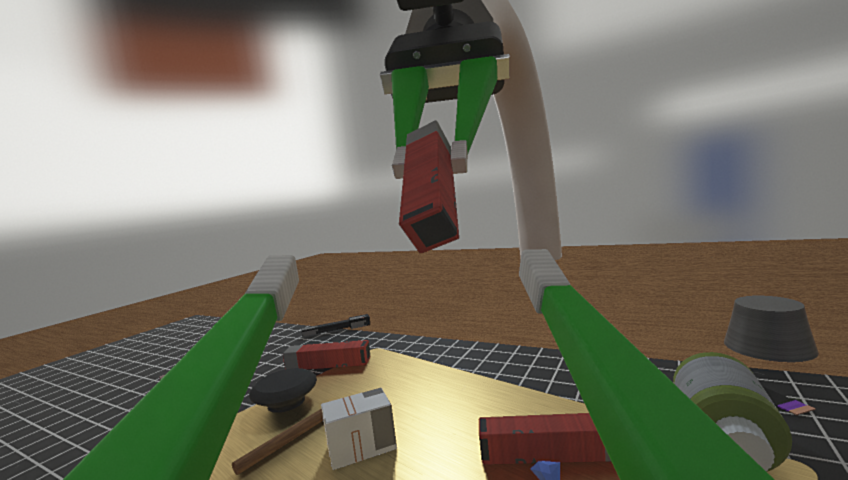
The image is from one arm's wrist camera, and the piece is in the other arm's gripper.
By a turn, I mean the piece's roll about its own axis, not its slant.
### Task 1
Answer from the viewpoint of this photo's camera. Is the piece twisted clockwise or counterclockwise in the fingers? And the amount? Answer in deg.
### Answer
19 degrees counterclockwise
